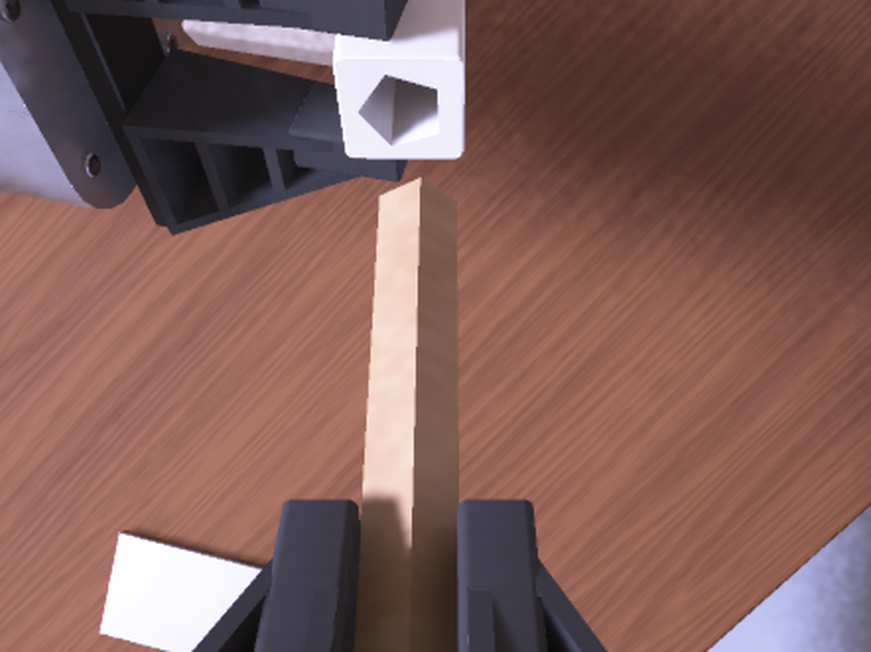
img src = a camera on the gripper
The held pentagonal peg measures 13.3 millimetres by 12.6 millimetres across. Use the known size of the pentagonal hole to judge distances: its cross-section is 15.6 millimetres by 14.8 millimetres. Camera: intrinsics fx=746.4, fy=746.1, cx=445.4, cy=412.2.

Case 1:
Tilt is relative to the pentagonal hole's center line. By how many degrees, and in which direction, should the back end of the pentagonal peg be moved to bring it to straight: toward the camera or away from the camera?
2°, toward the camera
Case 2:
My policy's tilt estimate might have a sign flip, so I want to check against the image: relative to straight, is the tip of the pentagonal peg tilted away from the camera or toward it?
The tip is tilted toward the camera.
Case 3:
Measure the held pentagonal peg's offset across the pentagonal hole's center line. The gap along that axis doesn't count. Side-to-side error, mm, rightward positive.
3.6 mm
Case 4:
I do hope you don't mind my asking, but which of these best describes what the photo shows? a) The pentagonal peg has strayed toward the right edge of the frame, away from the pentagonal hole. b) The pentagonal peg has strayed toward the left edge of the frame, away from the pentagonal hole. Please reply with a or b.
a
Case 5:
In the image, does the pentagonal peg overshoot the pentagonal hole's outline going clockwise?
Yes.
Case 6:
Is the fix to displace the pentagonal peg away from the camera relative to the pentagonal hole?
No
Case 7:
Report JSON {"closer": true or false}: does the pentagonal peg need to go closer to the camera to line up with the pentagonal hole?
{"closer": true}
